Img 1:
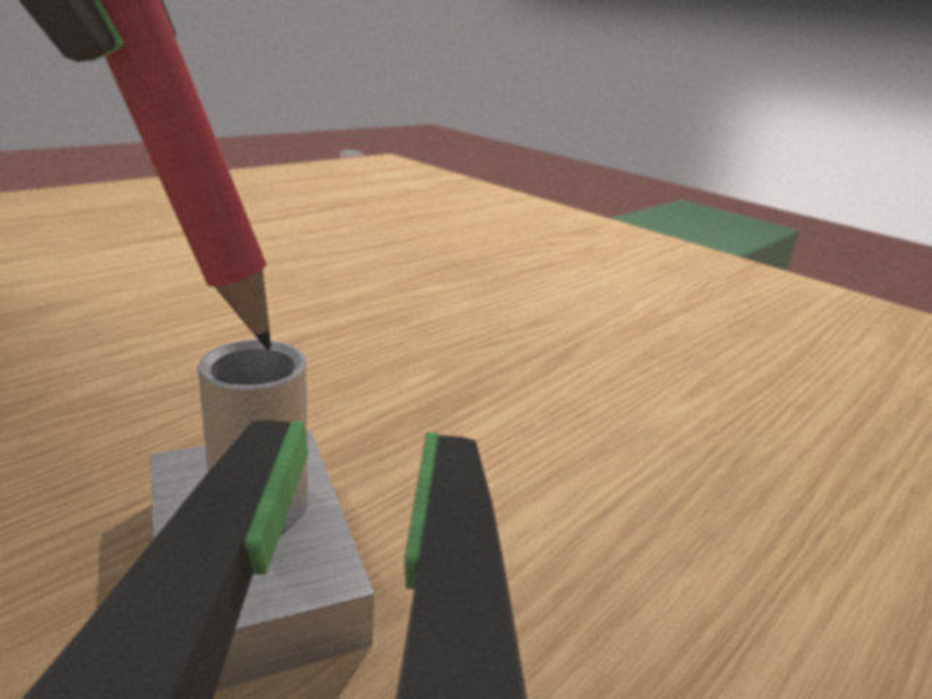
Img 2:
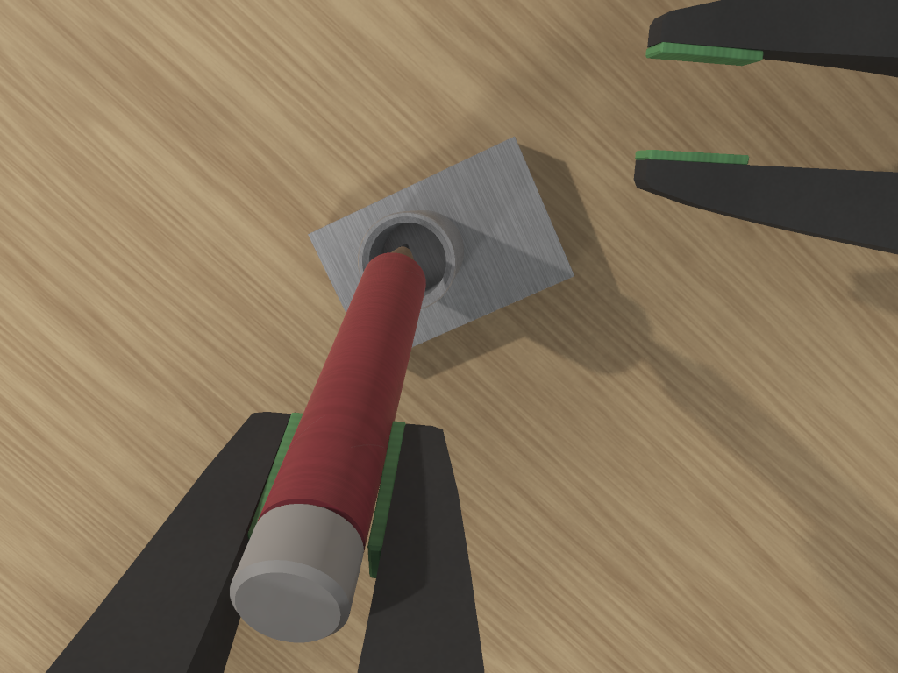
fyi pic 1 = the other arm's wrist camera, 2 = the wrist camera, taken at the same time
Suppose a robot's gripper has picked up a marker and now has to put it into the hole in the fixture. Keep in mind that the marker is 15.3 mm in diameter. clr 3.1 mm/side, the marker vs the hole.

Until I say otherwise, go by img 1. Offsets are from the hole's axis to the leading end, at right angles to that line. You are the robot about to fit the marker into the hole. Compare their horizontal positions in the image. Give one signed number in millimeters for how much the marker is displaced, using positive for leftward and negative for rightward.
-4.1 mm

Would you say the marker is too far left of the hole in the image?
No

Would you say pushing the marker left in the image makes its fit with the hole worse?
No

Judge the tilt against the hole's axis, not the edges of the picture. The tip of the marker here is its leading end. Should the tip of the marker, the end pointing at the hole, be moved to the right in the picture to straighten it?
No

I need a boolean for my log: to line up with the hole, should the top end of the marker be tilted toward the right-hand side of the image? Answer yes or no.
yes

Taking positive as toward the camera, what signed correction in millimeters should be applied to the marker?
-1.7 mm

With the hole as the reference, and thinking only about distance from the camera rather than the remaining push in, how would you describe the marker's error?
Closer to the camera than the target

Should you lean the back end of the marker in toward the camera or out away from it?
toward

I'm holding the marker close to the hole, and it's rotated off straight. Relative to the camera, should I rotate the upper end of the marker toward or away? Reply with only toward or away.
toward
